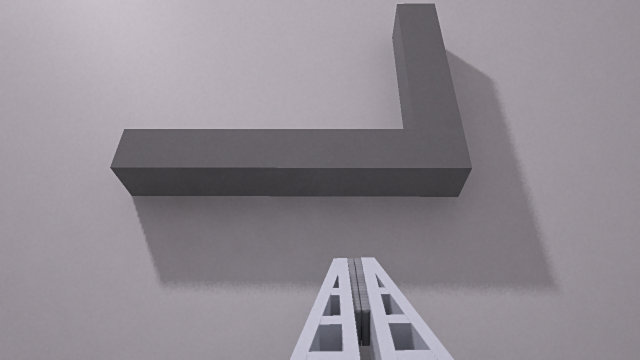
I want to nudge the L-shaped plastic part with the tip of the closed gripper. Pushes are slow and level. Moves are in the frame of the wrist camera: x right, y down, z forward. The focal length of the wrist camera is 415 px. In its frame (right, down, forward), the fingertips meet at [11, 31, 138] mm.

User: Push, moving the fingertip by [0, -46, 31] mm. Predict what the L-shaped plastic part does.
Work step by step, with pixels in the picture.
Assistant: The push goes from [354, 273] to [347, 144].
In the picture, it goes mostly up.
The center of mass is at [346, 126].
The push's line passes through the center of mass.
Pushing up, through the center of mass, slides it with almost no turn.
Answer: It slides along with almost no turn.
